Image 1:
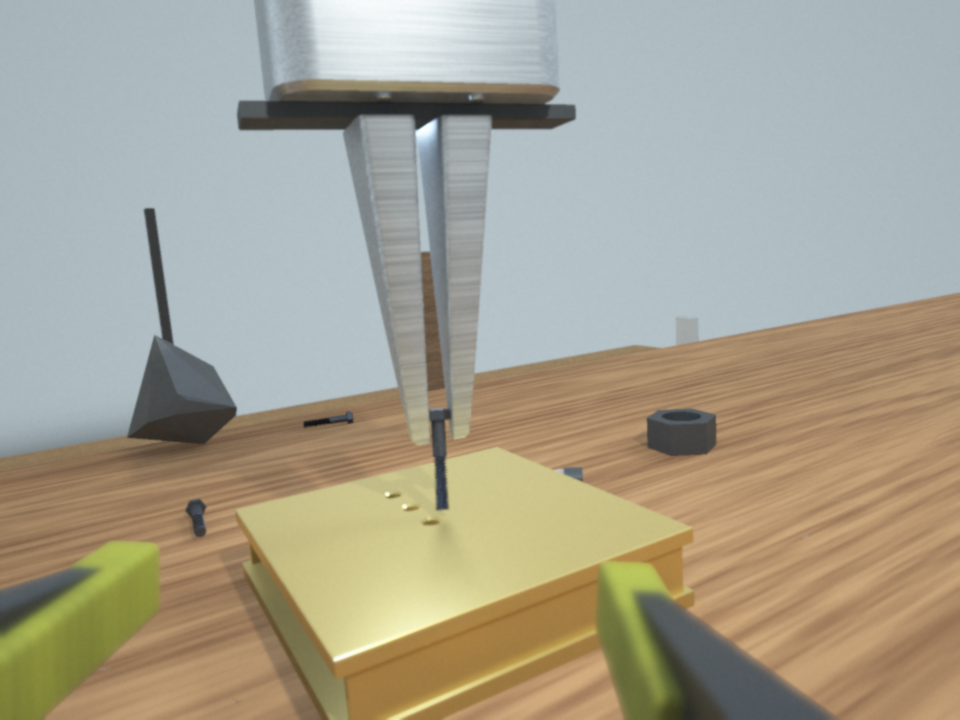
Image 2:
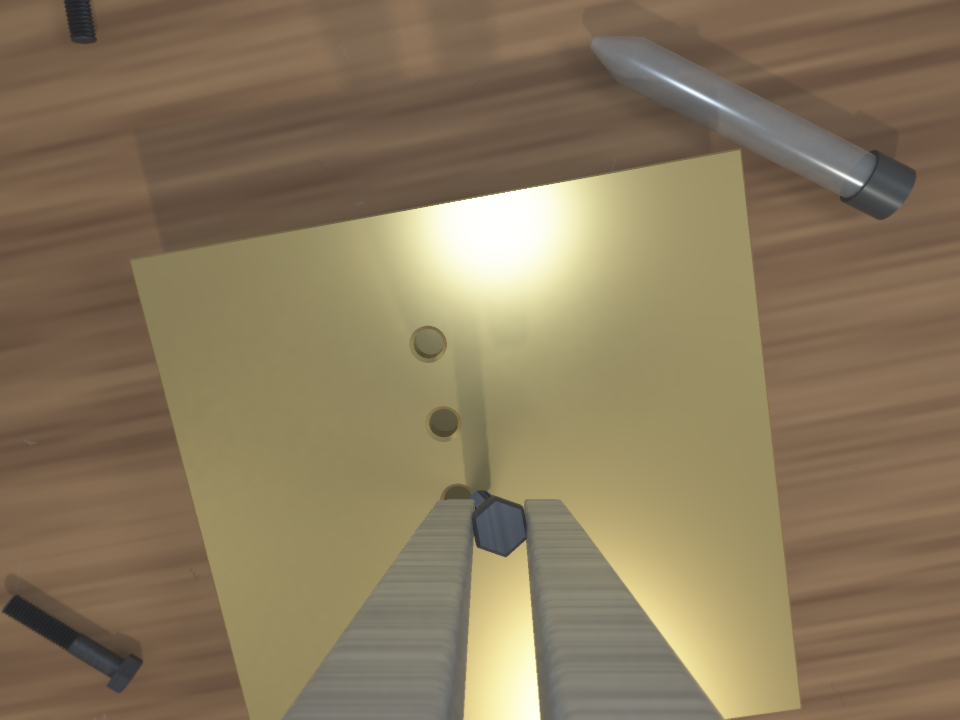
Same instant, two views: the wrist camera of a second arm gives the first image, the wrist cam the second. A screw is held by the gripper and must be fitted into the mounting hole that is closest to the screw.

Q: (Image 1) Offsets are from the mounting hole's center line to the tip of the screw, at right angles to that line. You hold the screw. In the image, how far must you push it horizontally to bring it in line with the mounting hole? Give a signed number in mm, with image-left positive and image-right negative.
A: +5.1 mm
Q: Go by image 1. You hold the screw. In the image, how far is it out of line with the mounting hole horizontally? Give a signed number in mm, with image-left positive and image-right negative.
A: -5.1 mm
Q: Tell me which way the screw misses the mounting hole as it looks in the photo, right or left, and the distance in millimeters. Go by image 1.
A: Right, 5.1 millimeters
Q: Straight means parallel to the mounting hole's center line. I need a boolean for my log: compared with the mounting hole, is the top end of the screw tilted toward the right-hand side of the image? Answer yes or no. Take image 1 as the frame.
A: yes
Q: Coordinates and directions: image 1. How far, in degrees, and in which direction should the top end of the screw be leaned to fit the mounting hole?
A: 2° to the left
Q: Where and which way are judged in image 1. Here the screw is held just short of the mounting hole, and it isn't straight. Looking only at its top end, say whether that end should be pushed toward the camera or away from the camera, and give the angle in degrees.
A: Toward the camera, 17°
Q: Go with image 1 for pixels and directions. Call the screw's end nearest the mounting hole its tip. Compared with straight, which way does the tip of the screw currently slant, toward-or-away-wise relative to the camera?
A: Toward the camera
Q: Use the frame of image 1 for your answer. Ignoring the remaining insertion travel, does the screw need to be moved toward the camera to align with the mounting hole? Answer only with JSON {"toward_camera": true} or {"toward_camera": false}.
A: {"toward_camera": true}
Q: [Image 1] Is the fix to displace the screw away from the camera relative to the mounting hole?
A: No
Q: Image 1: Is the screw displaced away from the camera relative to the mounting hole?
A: Yes
